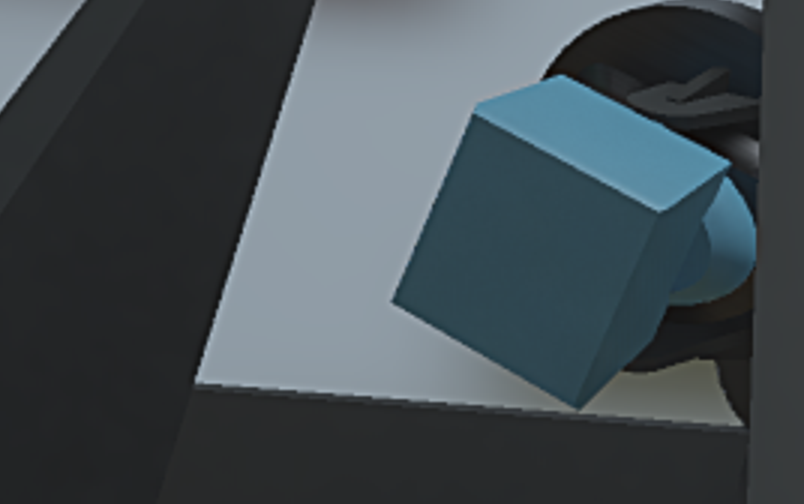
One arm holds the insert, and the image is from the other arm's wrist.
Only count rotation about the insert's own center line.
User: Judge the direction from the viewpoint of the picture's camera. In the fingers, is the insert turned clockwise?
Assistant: Yes
